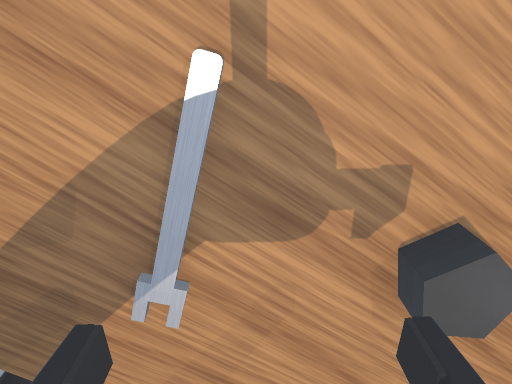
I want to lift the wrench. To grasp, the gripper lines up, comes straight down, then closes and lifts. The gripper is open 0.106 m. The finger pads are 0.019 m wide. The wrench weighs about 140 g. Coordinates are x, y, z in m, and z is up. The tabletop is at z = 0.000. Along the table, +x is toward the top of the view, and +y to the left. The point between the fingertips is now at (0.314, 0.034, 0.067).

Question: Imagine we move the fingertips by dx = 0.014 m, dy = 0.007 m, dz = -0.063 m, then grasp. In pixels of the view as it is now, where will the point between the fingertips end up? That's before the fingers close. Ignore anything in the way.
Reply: (239, 222)

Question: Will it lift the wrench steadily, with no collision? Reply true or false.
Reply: true
